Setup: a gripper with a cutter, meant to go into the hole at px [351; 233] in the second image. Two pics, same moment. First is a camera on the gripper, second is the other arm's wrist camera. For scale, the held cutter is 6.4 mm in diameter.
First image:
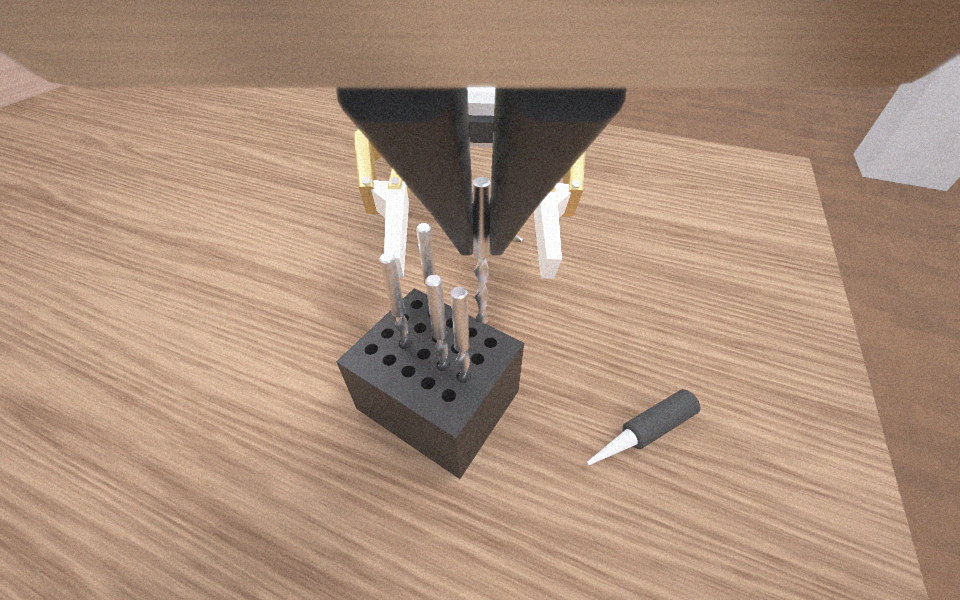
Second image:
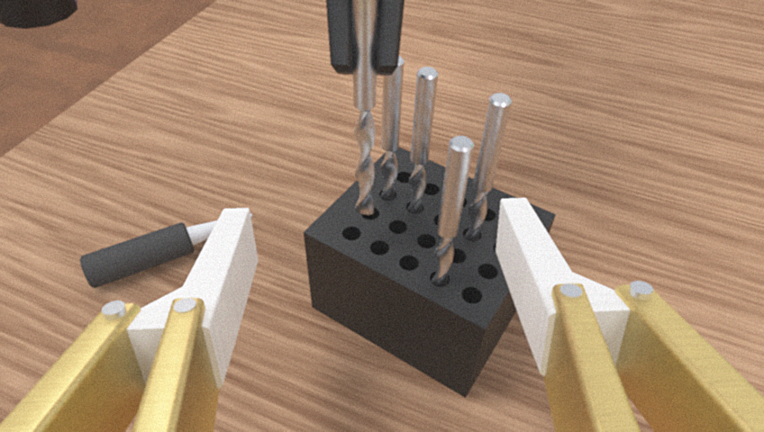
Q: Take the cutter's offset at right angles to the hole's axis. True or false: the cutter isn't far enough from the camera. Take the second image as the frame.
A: True
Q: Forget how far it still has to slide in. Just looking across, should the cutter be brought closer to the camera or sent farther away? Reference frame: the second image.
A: farther away
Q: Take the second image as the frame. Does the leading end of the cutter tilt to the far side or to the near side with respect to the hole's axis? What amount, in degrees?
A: 0 degrees
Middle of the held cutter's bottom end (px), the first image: (481,321)
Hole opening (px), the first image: (490,342)
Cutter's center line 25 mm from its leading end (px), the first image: (481,285)
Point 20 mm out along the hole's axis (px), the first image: (491,317)
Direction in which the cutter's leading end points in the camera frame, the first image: [0.00, 0.70, 0.72]
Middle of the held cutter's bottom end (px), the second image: (364,211)
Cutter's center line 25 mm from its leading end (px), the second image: (364,154)
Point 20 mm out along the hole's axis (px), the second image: (350,193)
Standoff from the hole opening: 1.42 cm
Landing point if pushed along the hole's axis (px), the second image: (364,238)
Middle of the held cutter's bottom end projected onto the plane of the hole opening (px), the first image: (481,338)
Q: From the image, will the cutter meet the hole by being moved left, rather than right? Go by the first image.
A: No
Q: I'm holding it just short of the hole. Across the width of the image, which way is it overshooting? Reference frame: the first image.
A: To the left.
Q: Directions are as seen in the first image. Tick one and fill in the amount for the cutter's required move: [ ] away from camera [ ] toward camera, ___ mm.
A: Toward camera, 2.4 mm
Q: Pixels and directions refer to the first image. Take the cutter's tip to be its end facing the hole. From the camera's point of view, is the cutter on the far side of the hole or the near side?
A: The far side
